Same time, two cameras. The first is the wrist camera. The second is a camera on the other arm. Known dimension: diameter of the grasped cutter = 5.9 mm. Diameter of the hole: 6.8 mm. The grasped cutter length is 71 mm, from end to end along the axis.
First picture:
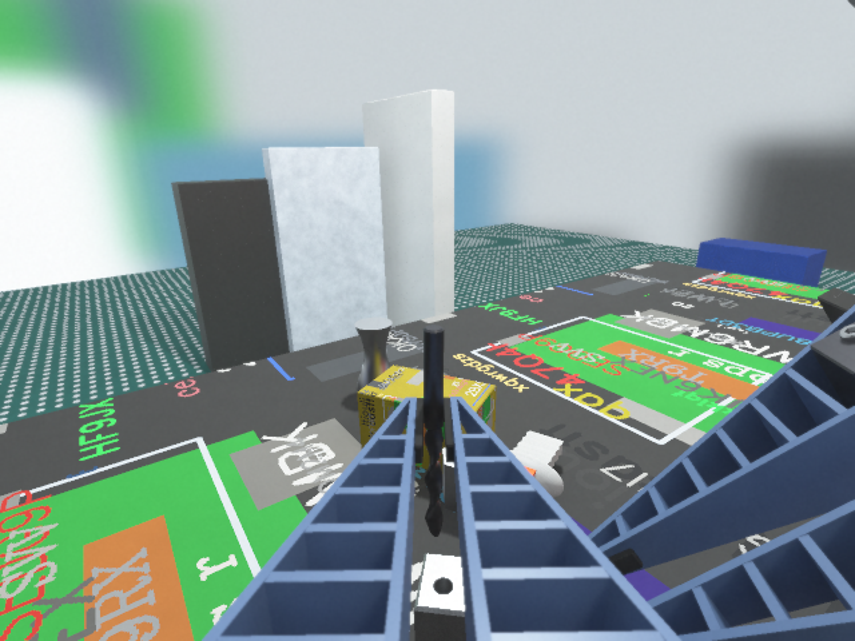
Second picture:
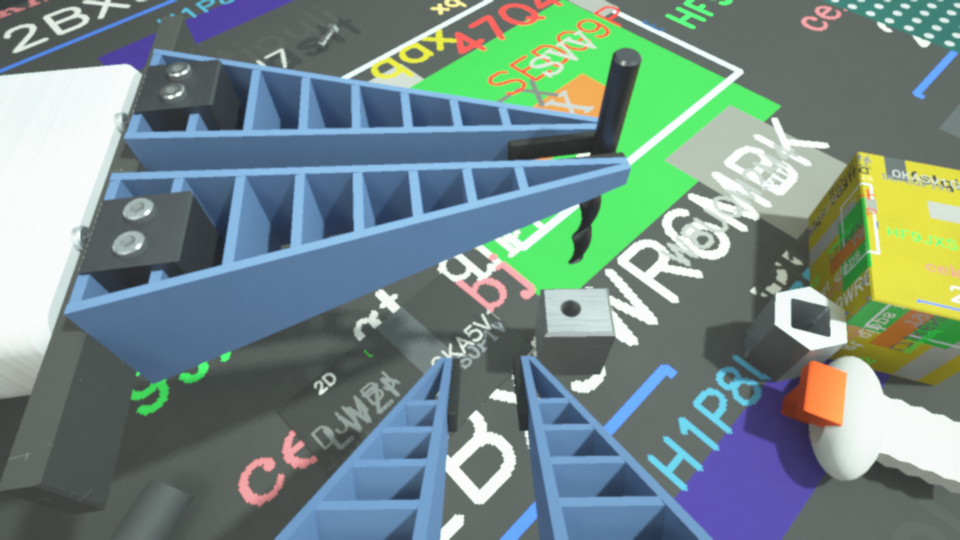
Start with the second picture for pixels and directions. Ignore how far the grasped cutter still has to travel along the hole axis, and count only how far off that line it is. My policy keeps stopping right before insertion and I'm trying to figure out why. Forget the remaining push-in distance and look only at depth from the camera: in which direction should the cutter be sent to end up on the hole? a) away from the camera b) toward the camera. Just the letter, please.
b
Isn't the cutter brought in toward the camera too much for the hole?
No
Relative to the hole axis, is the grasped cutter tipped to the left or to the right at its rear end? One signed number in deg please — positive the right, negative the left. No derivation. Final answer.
1
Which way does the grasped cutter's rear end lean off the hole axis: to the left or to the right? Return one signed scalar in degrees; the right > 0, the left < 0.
1
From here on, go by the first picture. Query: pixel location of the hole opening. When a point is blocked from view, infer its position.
(443, 585)
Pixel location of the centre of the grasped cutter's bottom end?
(433, 531)
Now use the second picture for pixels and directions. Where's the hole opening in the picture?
(570, 308)
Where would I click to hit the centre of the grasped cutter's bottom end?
(575, 259)
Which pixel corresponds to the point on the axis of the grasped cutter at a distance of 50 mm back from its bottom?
(607, 136)
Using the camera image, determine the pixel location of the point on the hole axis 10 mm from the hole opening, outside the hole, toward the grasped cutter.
(574, 292)
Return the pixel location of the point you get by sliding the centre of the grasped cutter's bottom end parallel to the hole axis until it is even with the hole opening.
(567, 301)
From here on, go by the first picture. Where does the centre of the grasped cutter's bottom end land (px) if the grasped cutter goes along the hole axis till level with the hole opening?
(434, 587)
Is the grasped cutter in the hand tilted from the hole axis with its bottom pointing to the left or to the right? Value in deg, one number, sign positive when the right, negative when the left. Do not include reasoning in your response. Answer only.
-1
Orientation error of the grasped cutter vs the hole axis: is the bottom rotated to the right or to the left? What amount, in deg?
Left, 1 degree
